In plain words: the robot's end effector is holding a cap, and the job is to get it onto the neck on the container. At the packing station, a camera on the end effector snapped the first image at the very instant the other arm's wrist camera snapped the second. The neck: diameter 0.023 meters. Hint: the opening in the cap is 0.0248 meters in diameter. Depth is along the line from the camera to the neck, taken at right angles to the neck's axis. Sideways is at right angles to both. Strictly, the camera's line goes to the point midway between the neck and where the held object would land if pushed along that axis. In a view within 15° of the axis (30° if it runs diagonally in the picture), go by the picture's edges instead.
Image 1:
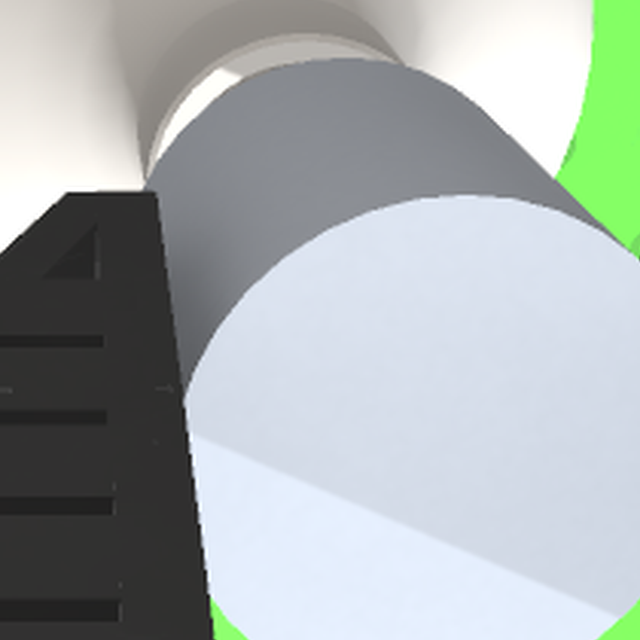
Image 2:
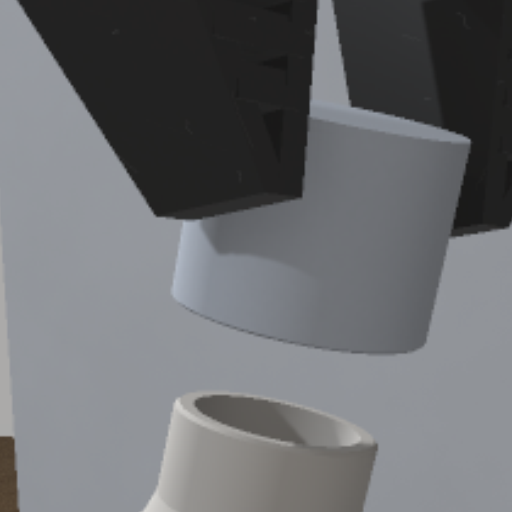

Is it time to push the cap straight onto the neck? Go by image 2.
No. Swing the cap's rear end 3° away from the viewer, pivoting on its leading end. Then guide it straight on.
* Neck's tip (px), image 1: (301, 183)
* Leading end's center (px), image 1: (333, 259)
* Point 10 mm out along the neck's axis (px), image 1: (329, 245)
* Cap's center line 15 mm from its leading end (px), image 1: (403, 382)
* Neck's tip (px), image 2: (277, 420)
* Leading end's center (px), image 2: (299, 317)
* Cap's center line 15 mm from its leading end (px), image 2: (326, 179)
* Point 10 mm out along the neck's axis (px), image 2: (296, 332)
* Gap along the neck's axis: 12 mm
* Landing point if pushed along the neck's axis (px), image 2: (276, 419)
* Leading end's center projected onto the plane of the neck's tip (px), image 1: (301, 185)
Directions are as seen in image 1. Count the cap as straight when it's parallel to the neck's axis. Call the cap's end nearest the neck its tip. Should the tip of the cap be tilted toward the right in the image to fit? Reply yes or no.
yes
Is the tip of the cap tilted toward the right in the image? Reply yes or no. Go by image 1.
no
